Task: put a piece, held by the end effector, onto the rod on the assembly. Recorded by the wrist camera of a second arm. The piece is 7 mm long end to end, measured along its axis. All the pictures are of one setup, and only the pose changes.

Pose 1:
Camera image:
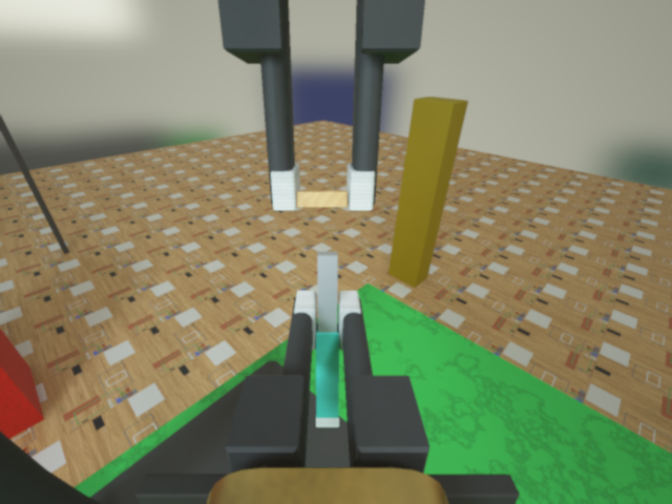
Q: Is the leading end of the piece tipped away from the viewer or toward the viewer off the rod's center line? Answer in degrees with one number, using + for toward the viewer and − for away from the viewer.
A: 0
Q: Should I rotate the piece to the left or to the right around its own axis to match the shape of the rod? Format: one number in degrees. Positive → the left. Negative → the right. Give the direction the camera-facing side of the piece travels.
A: -3
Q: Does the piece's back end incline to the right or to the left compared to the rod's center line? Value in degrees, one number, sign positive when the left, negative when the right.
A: 0
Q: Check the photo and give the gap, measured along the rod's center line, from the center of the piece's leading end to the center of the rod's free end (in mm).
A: 23.7

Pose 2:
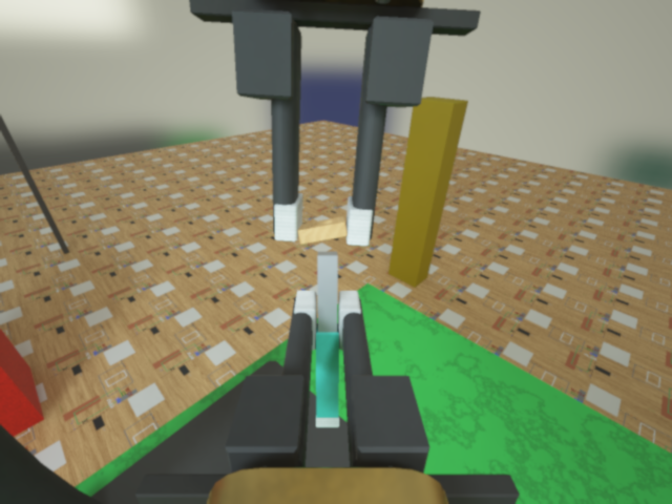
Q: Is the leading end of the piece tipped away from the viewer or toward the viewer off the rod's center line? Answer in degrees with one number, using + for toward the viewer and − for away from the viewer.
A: 0
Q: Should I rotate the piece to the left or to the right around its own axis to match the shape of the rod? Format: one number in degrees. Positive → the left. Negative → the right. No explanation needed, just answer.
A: 0
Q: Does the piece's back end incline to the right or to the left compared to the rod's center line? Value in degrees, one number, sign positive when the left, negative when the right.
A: 10
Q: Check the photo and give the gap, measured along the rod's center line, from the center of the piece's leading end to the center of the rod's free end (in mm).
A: 8.0

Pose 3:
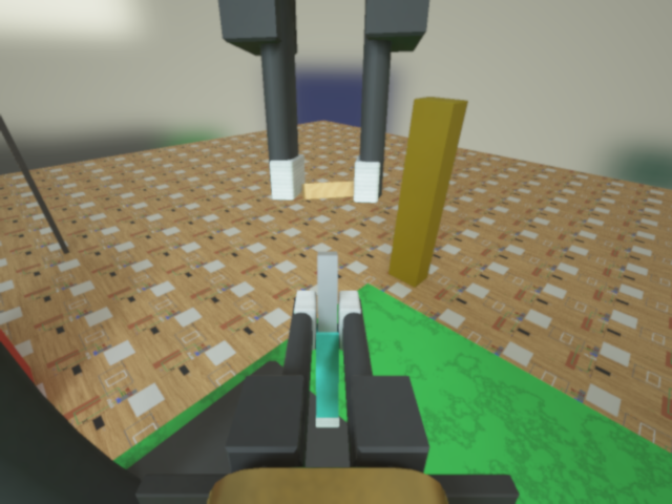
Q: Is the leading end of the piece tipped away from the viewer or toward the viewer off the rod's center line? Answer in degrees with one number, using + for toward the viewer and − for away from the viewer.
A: 0
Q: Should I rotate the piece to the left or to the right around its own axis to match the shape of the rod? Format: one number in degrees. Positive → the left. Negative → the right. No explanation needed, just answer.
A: 8
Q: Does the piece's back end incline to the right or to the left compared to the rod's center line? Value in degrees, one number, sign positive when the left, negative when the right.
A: 3
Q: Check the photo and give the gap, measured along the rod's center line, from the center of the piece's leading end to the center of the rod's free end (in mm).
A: 27.8

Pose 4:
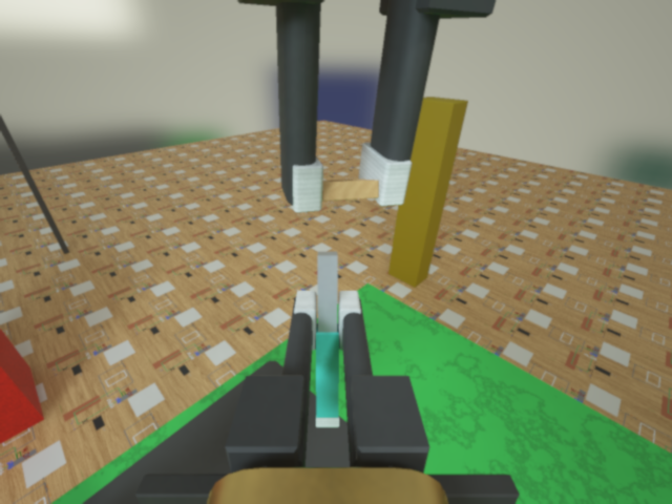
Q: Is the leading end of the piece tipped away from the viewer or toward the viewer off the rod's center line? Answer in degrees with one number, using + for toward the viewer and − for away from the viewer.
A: -2
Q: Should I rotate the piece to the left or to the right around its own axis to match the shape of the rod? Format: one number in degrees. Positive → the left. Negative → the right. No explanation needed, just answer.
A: 16
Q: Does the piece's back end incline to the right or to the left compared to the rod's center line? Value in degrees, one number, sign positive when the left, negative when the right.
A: 1
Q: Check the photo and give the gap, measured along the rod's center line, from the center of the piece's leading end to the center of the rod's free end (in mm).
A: 28.7

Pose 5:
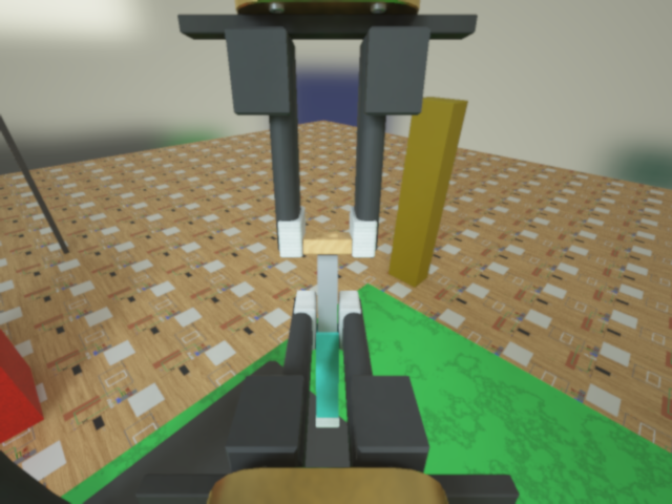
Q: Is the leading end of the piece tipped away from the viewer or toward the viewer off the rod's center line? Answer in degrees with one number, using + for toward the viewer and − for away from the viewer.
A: 0
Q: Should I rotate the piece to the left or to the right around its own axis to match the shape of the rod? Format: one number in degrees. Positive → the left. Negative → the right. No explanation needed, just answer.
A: 0
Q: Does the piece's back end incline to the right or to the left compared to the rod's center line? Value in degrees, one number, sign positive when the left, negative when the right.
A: 0
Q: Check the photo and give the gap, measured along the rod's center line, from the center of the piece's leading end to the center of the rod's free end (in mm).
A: 2.2

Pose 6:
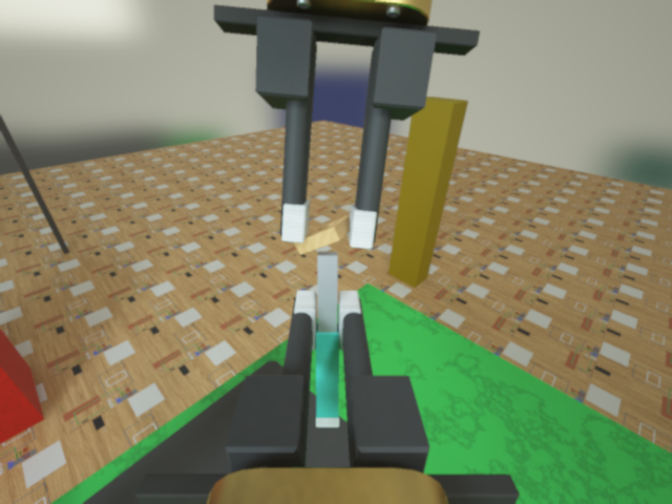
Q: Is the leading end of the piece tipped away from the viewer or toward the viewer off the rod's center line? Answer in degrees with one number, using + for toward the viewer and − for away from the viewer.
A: 1
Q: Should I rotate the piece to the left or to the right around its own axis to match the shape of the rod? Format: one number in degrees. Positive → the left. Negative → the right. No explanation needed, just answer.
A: -23
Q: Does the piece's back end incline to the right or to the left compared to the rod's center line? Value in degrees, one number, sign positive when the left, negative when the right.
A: 24
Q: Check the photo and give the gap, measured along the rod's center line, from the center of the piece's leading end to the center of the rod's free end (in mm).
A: 6.0

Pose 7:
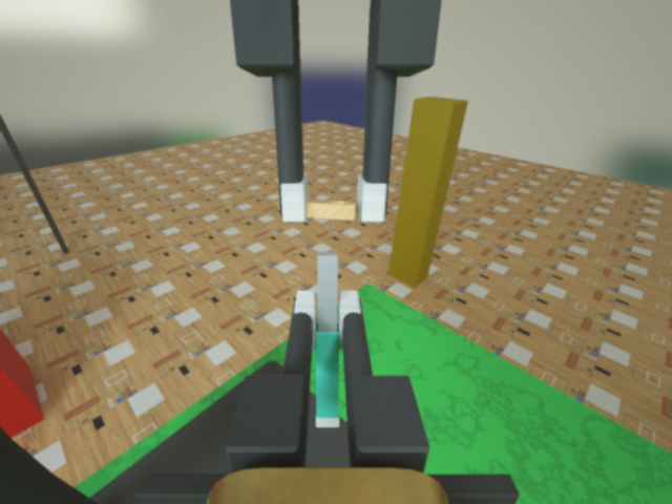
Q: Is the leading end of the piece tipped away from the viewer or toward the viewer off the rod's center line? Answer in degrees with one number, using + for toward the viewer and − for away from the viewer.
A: -1
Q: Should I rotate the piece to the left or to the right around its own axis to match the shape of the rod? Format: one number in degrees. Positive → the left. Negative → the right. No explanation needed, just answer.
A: -8
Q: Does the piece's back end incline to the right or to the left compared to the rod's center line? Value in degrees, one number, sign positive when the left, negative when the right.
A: -2
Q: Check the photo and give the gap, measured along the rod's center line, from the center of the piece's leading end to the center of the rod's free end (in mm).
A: 18.5

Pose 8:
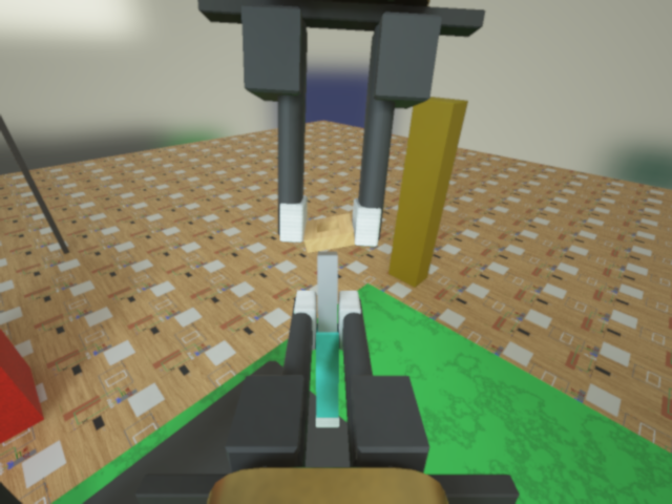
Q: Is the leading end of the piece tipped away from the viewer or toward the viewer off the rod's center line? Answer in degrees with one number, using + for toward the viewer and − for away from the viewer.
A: -16
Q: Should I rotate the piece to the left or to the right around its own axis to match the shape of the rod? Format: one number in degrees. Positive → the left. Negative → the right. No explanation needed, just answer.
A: 0
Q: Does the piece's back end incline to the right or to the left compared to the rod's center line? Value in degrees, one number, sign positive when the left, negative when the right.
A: 10
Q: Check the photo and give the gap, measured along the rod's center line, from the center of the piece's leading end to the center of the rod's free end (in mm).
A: 7.6
